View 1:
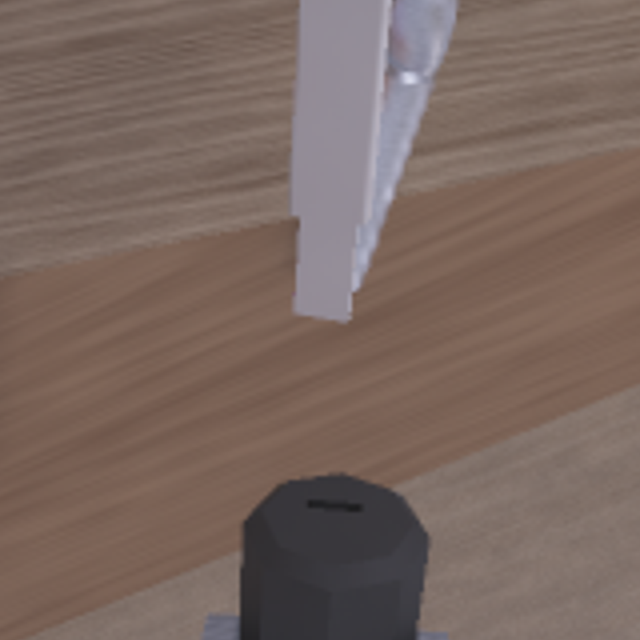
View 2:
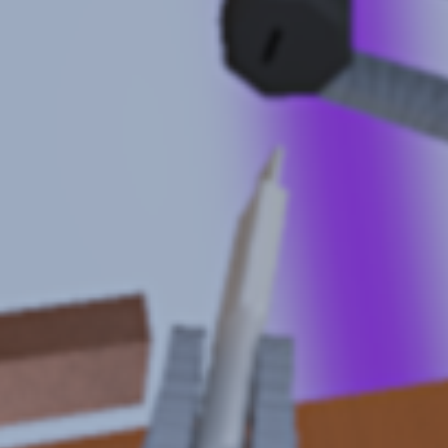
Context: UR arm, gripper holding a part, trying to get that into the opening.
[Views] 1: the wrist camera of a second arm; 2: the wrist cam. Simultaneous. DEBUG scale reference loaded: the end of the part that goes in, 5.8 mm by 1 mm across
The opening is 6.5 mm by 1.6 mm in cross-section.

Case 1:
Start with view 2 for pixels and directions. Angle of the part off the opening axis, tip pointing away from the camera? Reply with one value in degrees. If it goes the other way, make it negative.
+1
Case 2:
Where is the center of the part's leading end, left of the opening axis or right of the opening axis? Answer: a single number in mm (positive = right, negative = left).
+1.4
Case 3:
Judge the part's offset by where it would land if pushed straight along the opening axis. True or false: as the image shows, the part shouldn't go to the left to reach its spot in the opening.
False
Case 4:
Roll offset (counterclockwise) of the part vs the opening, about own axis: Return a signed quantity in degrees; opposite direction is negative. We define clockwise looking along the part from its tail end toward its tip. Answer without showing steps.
-9
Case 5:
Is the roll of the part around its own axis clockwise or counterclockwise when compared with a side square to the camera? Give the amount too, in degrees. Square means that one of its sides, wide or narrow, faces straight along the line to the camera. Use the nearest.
Unclear from this view: somewhere between 37 degrees clockwise and 6 degrees clockwise. I'd look again from closer, or from another side.
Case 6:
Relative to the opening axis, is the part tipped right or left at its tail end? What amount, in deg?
3 degrees left
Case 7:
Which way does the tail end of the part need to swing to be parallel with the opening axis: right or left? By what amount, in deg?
3 degrees right
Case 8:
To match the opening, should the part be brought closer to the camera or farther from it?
Closer
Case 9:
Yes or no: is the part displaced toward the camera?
No
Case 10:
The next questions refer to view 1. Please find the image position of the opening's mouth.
x=334, y=505
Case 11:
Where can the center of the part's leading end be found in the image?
x=322, y=316
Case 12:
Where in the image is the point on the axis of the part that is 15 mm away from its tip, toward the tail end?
x=332, y=177
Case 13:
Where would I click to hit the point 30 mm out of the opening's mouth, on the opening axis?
x=354, y=275
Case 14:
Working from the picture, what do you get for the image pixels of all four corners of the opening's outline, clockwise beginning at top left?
x=307, y=499, x=362, y=504, x=361, y=512, x=306, y=507
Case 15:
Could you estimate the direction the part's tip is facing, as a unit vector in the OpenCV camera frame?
[-0.10, 0.84, 0.53]
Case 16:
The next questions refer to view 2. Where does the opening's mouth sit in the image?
x=271, y=46
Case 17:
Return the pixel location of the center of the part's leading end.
x=271, y=160
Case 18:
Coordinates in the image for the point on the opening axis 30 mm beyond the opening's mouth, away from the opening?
x=261, y=155
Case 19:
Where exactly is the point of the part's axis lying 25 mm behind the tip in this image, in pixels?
x=250, y=270
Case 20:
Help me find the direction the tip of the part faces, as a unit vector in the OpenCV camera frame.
[0.08, -0.52, 0.85]
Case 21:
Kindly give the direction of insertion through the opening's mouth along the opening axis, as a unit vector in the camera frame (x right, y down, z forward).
[0.03, -0.54, 0.84]
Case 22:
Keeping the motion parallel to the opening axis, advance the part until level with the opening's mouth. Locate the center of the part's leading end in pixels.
x=279, y=66
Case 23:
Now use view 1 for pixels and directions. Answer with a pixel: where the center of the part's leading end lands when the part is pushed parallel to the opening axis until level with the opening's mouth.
x=307, y=515
